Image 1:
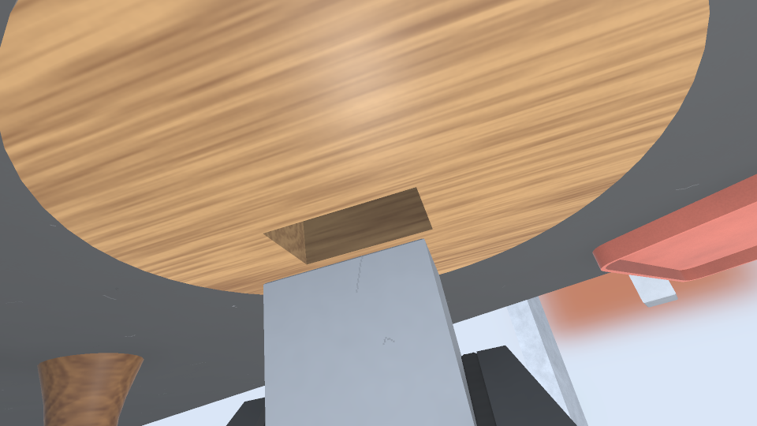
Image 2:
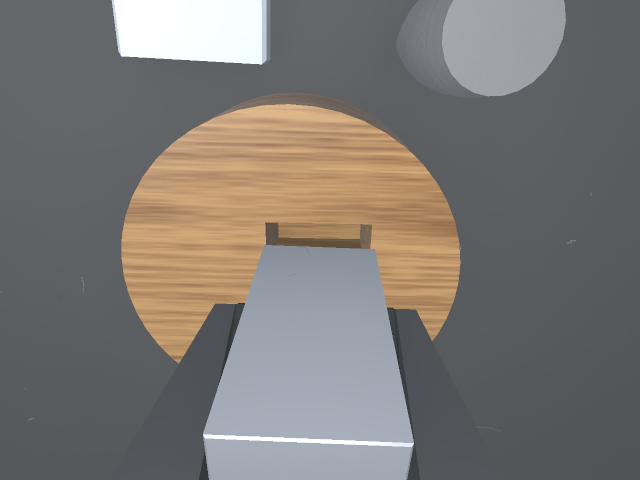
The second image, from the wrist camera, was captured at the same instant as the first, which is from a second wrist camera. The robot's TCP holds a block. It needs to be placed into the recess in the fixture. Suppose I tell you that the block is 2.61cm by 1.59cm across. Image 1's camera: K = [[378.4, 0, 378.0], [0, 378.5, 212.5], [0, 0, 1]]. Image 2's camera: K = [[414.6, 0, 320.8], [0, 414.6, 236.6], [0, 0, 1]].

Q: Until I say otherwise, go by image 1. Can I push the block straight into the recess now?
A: No. Swing the block's back end 2° away from the viewer, pivoting on its tip. Shift the block 0.6 mm to the right and 1.2 mm away from the viewer. Then guide it straight in.
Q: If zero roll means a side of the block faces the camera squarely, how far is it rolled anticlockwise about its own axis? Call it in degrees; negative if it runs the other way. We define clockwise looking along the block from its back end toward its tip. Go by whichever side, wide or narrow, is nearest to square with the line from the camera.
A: 15
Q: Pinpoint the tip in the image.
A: (357, 277)
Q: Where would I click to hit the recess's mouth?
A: (353, 231)
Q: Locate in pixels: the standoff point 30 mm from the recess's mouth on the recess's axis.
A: (382, 412)
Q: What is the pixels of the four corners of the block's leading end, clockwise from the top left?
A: (263, 282), (423, 237), (438, 273), (306, 308)
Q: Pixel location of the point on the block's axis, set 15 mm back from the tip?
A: (371, 370)
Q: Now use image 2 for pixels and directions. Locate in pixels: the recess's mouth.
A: (318, 253)
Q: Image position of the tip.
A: (318, 275)
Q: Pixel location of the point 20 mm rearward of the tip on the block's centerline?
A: (315, 327)
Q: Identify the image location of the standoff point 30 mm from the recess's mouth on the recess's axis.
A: (315, 320)
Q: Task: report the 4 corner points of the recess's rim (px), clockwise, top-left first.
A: (265, 222), (372, 224), (367, 282), (267, 280)
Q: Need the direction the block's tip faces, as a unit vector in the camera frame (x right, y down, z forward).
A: [0.02, -0.44, 0.90]
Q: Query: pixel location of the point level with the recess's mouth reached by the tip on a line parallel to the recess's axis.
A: (319, 258)
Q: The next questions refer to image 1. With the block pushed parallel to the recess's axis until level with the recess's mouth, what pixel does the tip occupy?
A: (350, 228)
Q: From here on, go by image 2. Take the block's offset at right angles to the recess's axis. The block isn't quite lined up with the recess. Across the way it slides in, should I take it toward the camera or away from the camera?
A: toward
